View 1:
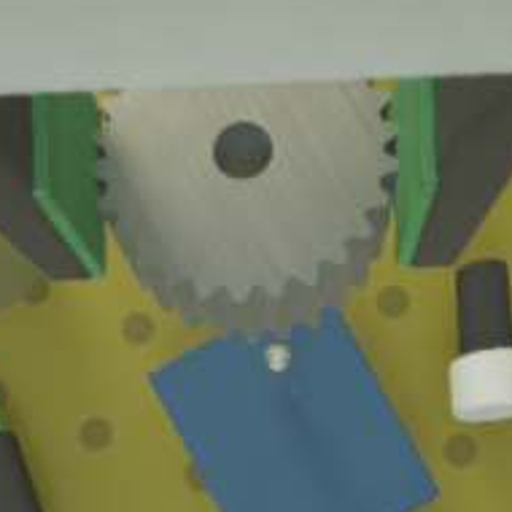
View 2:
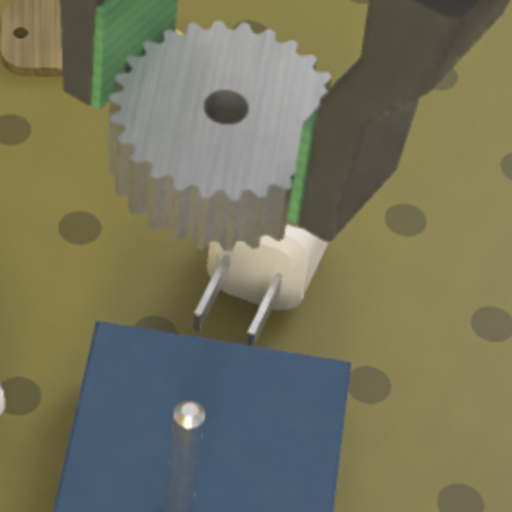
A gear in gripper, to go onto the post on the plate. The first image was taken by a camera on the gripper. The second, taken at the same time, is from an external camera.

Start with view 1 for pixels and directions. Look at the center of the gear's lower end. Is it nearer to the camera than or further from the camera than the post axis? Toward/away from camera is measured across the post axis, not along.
nearer
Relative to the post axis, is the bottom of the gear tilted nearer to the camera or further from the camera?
nearer
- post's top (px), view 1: (277, 355)
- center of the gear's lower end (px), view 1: (254, 211)
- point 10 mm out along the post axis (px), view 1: (274, 340)
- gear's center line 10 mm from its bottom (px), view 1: (246, 167)
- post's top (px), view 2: (189, 410)
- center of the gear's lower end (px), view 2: (220, 159)
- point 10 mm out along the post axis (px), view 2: (193, 380)
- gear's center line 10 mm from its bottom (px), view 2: (224, 120)
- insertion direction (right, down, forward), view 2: [-0.06, 0.65, 0.76]
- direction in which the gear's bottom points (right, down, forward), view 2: [-0.05, 0.62, 0.78]
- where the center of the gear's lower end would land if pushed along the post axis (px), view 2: (192, 399)
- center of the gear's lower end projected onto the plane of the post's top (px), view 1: (281, 364)
